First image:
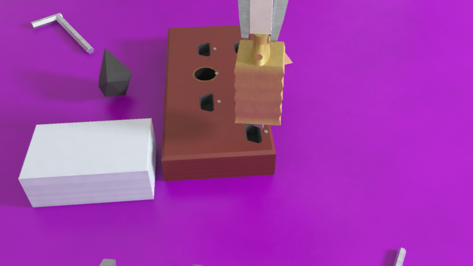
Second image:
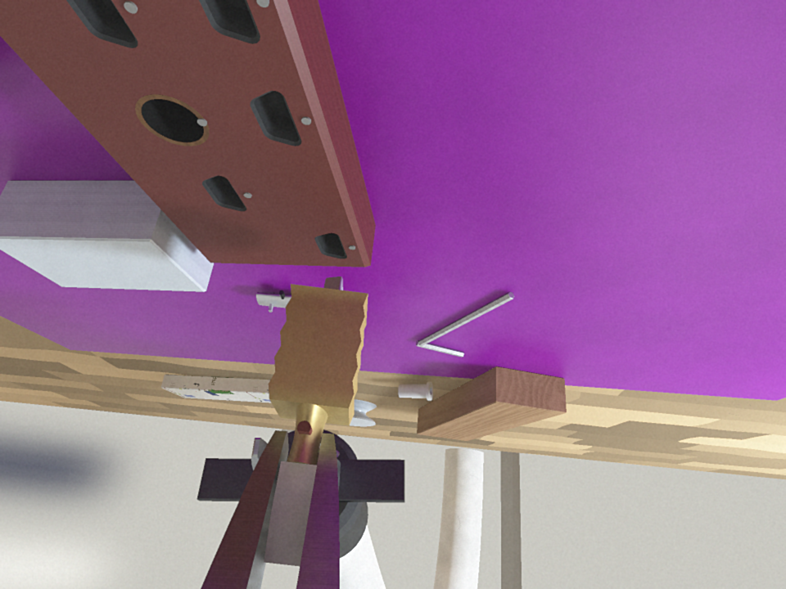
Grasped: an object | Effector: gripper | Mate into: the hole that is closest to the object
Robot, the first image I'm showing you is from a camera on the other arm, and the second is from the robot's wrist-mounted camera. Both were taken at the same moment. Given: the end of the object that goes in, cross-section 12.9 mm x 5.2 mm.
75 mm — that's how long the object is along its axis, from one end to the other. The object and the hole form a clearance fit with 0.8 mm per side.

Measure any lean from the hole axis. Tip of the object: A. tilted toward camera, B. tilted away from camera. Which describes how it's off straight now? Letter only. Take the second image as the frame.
B

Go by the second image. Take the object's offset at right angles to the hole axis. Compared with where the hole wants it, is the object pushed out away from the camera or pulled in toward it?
Pushed out

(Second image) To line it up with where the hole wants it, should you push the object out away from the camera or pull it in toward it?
Pull in

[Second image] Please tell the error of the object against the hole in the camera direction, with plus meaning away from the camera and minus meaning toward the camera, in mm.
+2.6 mm

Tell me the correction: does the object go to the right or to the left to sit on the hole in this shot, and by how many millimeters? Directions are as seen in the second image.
To the left, 3.1 millimeters

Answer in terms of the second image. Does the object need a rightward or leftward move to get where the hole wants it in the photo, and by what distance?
Leftward, 3.1 mm

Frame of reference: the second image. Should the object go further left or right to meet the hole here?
left

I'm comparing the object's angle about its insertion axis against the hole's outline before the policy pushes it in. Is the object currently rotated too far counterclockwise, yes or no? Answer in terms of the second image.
No.
